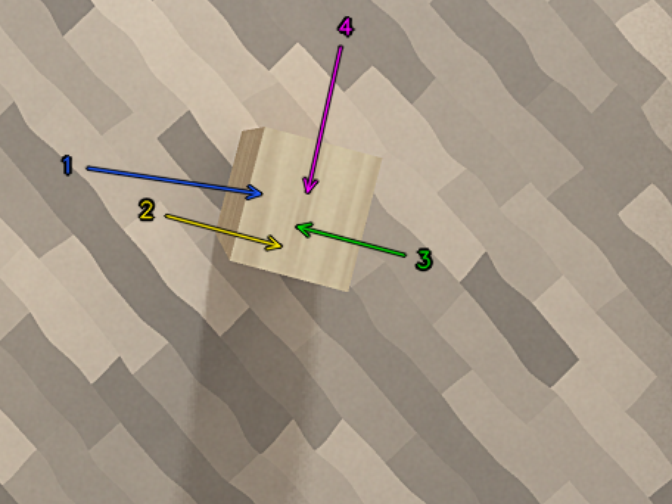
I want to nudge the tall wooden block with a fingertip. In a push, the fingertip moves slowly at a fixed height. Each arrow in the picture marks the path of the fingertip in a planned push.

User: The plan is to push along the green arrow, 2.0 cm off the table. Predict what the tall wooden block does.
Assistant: It slides, and turns clockwise by about 15° (seen from above).
